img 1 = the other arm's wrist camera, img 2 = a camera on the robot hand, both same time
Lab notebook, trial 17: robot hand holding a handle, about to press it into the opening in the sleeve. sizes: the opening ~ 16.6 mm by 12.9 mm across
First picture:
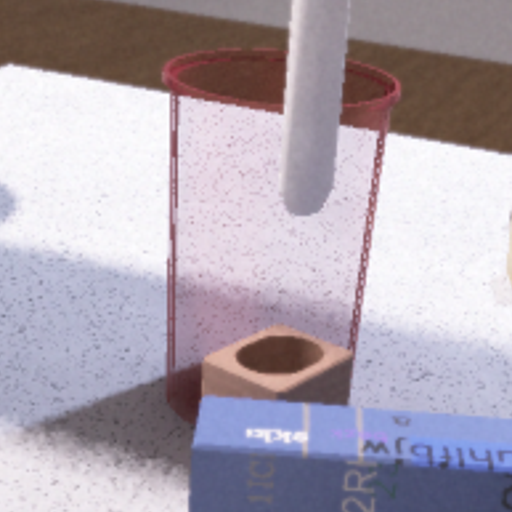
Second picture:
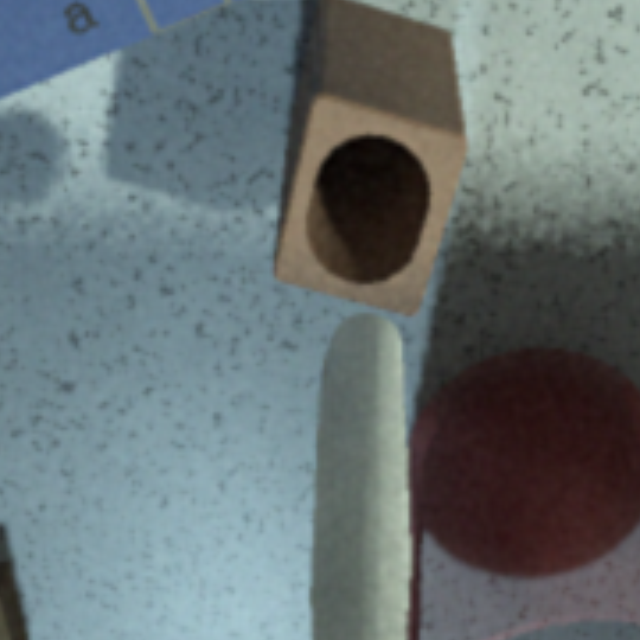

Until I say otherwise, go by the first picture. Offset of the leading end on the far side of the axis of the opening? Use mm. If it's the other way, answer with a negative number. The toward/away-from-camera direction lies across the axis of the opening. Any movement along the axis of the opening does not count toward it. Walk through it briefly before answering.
The first picture: leading end at [304, 210], opening at [279, 354]
The second picture: leading end at [360, 345], opening at [367, 211]
Let g be the gap along the axis, d the offset away from the first picture's camera, and s the offset to the right in the first picture
s ≈ 2.1 mm
In the first picture it looks 23.8 mm out along the axis: 0.91 g + 0.42 d = 23.8
In the second picture it looks 12.4 mm out along the axis: 0.36 g + 0.87 d + 0.33 s = 12.4
Solving: g = 24.7 mm, d = 3.3 mm
Answer: +3.3
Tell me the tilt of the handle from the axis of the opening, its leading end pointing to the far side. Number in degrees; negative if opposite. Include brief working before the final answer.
If it were straight, the handle would be seen about 71° from end-on
It's seen about 71° from end-on
Its back end leans 71 - 71 = 0°
Answer: 0
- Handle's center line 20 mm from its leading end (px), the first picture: [313, 95]
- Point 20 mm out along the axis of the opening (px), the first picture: [289, 243]
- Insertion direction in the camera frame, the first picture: [-0.09, 0.97, 0.22]
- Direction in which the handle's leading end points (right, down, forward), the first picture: [-0.09, 0.97, 0.22]
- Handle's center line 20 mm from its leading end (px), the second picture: [360, 446]
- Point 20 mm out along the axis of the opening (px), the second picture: [368, 289]
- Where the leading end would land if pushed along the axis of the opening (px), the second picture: [360, 244]
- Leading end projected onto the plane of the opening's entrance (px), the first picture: [292, 347]
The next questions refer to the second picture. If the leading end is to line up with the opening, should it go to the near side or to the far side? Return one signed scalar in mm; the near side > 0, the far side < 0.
+3.6
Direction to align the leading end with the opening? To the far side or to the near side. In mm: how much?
3.6 mm to the near side
